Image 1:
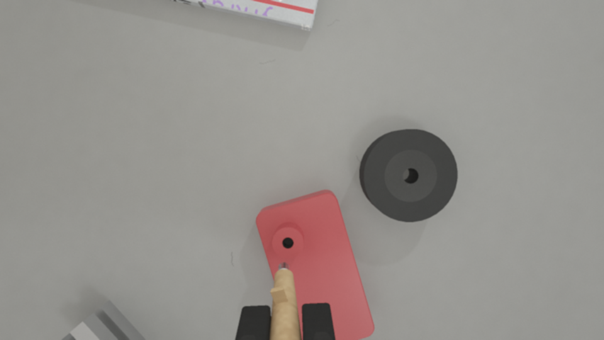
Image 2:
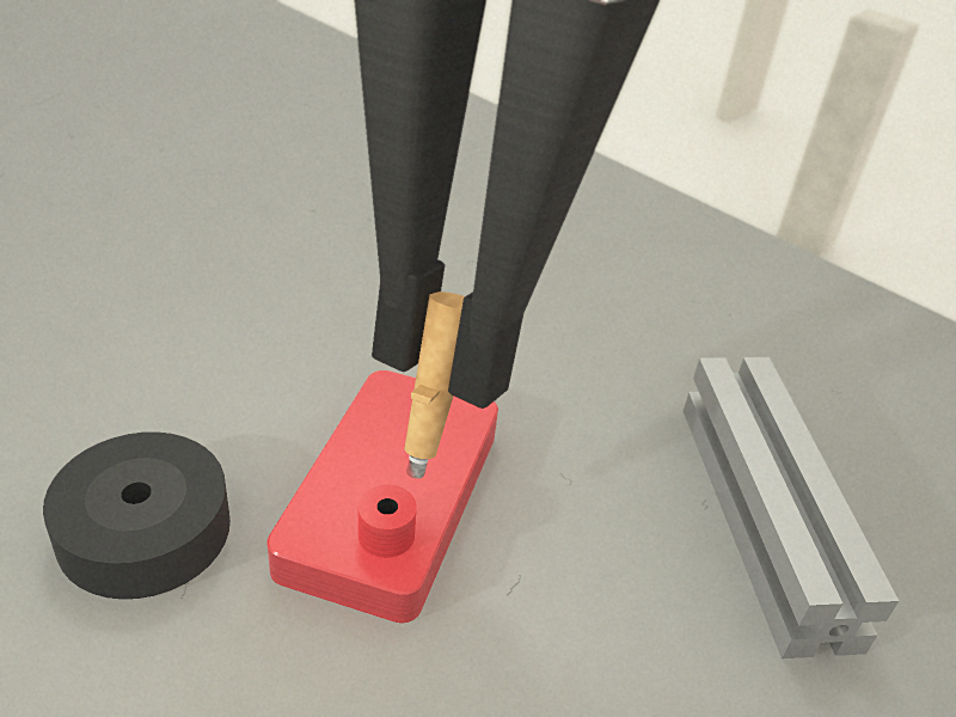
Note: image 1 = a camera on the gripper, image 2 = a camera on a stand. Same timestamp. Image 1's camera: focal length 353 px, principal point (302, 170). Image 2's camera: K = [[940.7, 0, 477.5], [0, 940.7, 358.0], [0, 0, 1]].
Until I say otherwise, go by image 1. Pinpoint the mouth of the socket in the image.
(287, 243)
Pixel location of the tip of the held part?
(283, 265)
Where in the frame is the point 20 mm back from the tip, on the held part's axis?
(284, 306)
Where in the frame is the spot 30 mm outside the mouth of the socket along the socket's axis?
(283, 270)
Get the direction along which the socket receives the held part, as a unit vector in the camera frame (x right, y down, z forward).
[0.01, -0.08, 1.00]
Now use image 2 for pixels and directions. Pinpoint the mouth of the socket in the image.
(387, 506)
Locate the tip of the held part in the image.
(415, 474)
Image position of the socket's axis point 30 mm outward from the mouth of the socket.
(390, 405)
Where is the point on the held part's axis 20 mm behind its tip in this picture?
(434, 391)
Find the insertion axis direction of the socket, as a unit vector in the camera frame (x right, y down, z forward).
[-0.08, 0.76, 0.64]
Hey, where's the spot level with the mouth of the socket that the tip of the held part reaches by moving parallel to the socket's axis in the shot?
(414, 488)
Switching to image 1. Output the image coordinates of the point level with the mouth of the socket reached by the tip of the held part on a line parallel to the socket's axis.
(284, 261)
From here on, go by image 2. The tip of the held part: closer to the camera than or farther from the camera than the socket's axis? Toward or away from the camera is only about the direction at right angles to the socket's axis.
farther
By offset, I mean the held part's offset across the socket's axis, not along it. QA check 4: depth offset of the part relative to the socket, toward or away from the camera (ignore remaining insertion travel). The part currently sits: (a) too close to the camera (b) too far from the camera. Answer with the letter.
b
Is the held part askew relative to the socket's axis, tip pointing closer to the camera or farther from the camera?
closer
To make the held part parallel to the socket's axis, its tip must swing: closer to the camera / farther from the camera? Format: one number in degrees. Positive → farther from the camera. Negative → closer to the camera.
20
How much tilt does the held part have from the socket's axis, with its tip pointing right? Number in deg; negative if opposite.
-9
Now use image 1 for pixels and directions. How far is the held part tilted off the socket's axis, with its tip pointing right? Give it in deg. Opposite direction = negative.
-8
